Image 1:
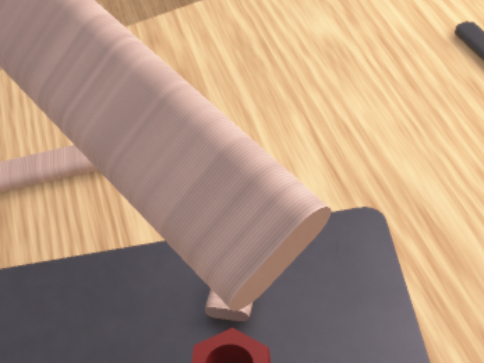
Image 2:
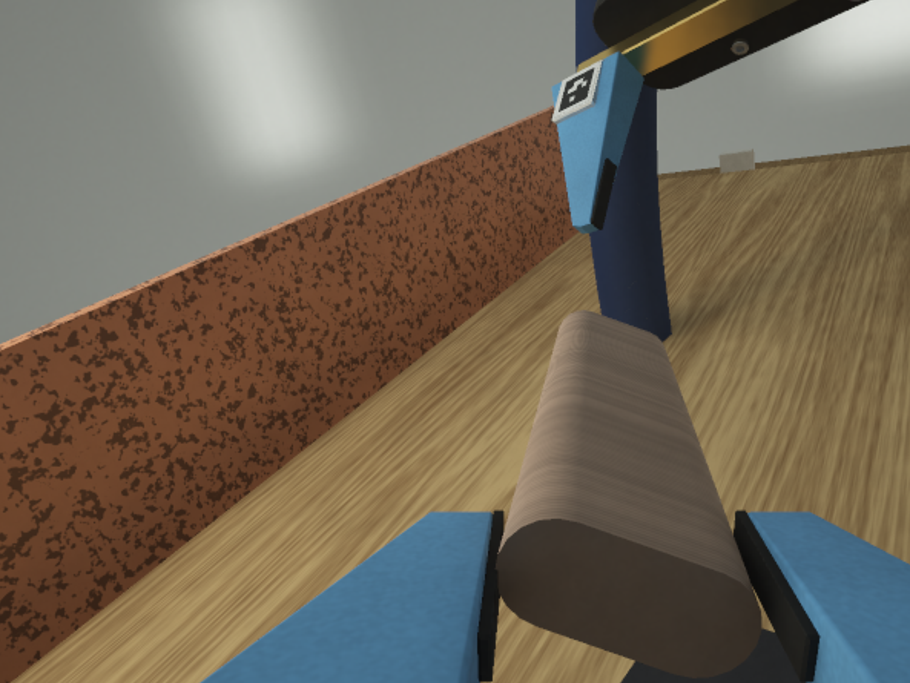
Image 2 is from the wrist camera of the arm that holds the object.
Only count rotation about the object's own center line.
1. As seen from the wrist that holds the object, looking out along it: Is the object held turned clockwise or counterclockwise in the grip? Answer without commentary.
clockwise

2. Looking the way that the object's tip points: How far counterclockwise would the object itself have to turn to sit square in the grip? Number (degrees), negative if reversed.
19

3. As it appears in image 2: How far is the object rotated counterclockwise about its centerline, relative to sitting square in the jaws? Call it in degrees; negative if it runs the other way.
-19

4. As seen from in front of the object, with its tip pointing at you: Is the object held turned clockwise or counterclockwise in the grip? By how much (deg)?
counterclockwise, 19°
